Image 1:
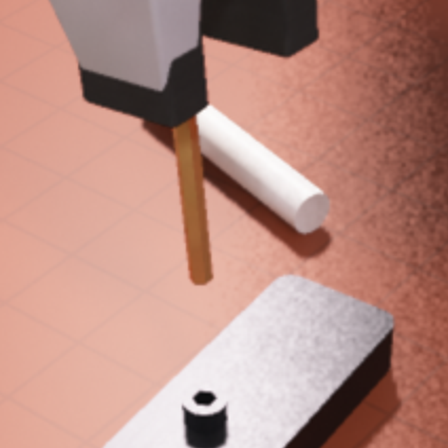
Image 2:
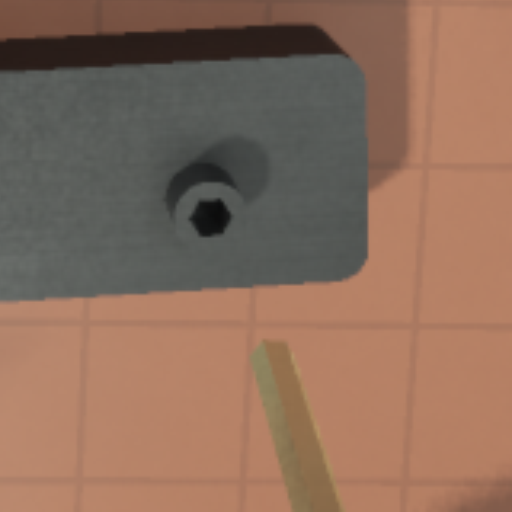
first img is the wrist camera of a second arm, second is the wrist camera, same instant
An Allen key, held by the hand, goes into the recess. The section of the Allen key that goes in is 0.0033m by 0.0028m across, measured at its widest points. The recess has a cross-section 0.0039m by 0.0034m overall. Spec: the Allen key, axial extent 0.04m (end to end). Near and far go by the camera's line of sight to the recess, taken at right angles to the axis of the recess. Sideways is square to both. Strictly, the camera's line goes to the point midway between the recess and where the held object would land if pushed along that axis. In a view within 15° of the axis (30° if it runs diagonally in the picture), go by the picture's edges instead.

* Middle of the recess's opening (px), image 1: x=204, y=398
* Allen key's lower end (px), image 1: x=201, y=280
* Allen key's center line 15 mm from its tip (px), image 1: x=190, y=177
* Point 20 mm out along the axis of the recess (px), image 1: x=200, y=287
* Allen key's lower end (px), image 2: x=271, y=355
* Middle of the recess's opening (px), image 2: x=210, y=217
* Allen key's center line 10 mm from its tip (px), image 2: x=304, y=464
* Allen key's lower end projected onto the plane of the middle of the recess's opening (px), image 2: x=208, y=216
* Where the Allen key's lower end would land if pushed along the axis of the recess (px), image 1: x=205, y=397
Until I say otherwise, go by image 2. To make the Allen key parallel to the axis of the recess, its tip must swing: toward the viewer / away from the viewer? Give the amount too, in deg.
5° away
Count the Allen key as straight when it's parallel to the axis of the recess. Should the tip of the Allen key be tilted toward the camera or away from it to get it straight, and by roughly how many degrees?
Away from the camera, 5°
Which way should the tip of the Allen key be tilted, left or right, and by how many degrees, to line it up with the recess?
Left, 5 degrees
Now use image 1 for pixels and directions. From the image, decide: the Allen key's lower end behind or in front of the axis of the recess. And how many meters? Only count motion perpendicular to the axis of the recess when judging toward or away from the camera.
0.000 m
